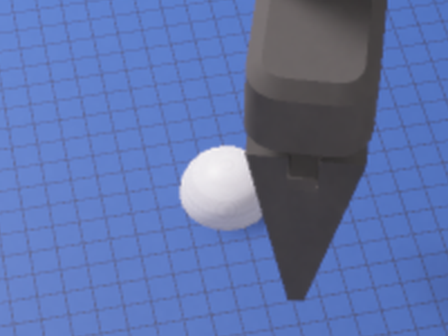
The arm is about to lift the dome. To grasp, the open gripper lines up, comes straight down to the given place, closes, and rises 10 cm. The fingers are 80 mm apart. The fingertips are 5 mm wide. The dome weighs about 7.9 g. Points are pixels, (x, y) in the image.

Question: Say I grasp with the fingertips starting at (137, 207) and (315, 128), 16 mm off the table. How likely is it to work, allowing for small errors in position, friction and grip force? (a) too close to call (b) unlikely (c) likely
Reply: b
